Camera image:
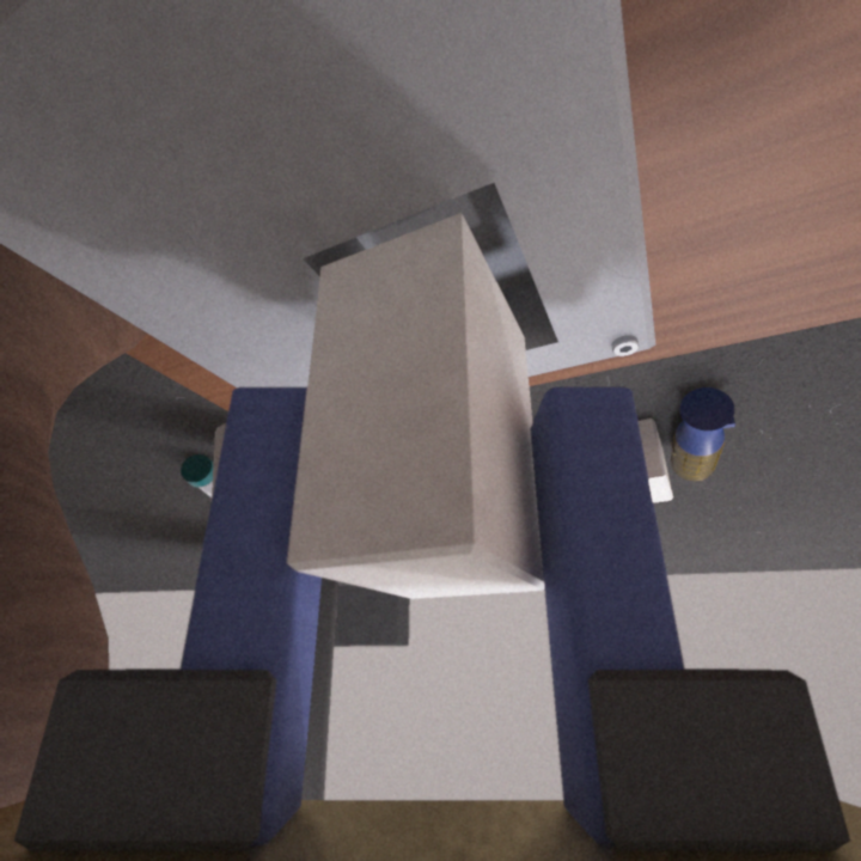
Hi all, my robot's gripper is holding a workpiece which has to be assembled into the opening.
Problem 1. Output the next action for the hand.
It's lined up and straight, so slide it straight in.

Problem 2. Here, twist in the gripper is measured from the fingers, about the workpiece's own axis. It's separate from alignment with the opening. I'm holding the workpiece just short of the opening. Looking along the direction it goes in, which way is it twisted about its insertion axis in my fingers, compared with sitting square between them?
Counterclockwise

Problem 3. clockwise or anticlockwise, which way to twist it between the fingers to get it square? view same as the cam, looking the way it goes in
clockwise

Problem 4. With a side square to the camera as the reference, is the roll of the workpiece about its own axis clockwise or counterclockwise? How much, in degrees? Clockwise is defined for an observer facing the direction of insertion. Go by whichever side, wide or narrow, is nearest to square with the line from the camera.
Counterclockwise, 25°
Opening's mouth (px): [445, 305]
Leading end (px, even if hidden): [432, 301]
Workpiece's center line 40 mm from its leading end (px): [434, 534]
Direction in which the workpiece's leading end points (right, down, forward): [0.00, -0.91, 0.41]
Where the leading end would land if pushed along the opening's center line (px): [432, 300]
